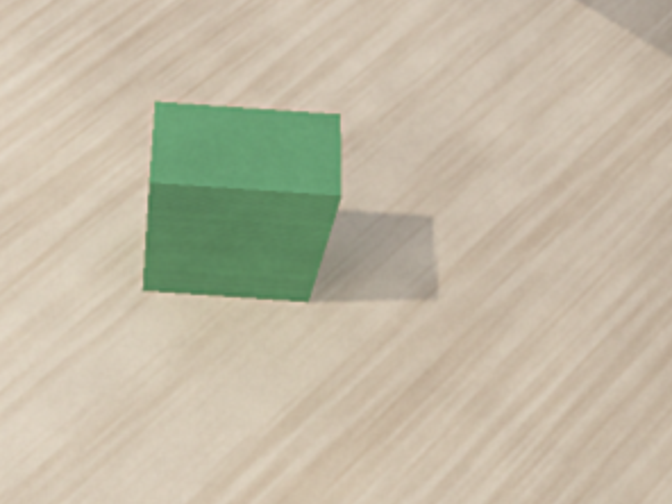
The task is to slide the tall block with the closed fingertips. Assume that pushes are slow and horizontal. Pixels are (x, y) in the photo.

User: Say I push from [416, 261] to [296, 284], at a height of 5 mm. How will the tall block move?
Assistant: It slides, and turns clockwise by about 10° (seen from above).
